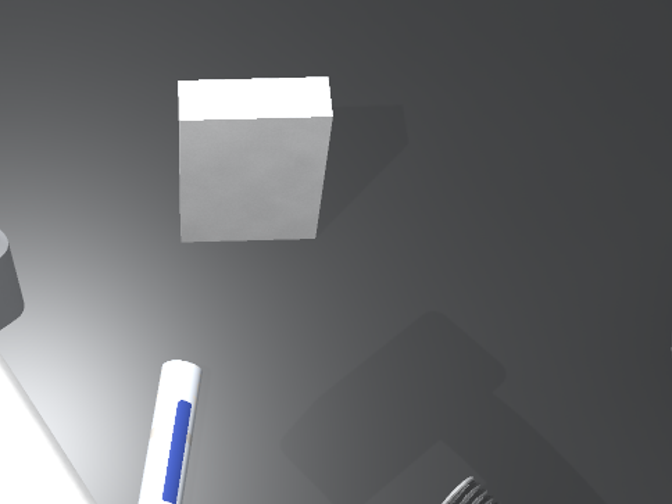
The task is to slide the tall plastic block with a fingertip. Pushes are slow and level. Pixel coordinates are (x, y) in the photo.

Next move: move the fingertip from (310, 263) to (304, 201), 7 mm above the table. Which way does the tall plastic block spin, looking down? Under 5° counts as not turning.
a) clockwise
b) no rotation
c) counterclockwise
c
